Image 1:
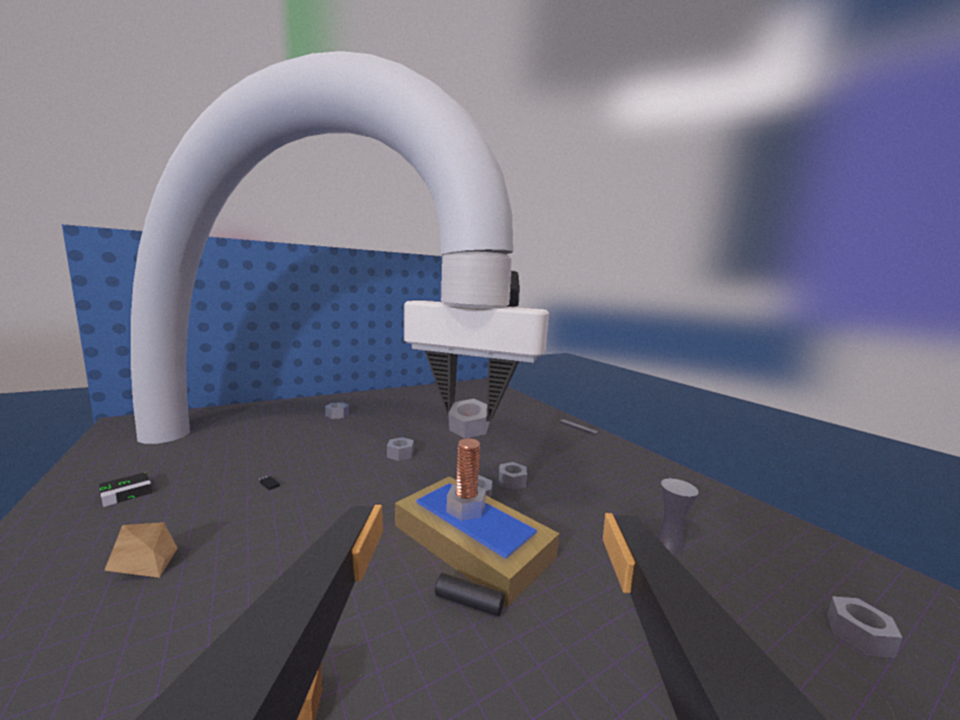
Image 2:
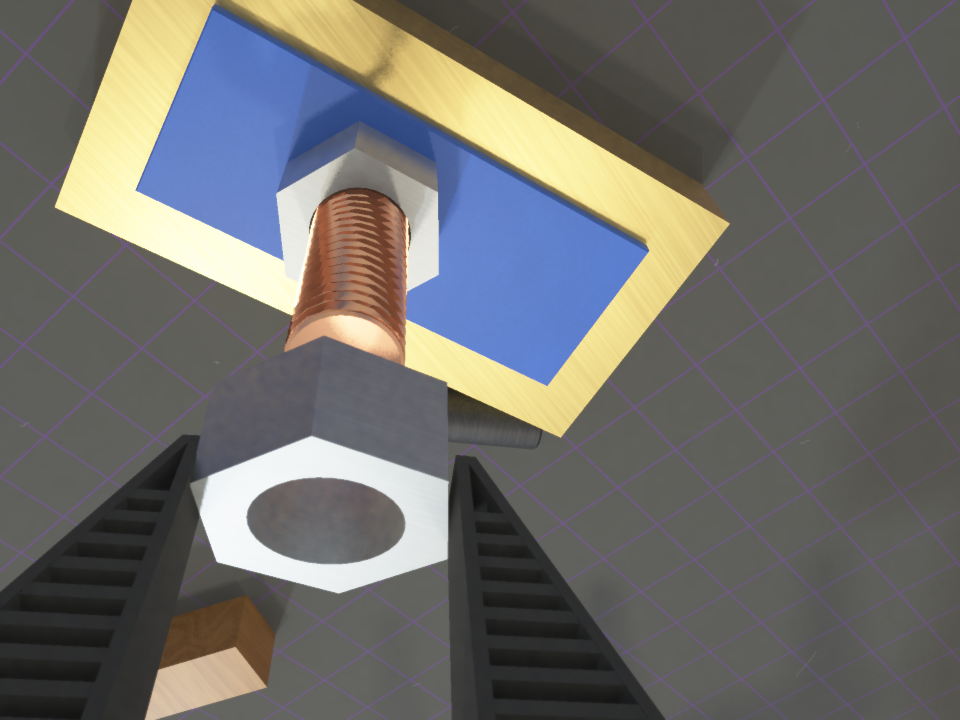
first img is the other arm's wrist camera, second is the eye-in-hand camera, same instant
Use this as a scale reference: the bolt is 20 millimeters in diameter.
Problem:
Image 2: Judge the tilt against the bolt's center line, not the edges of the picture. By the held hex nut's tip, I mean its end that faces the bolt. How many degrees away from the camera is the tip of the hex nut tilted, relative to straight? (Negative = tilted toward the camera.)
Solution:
-14°
